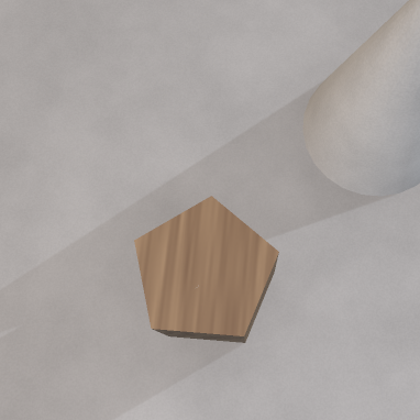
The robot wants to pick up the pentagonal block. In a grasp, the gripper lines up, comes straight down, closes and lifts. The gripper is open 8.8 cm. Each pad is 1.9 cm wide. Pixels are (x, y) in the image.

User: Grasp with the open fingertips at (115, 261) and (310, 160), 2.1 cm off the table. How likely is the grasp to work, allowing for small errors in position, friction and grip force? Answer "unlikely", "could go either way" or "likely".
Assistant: could go either way
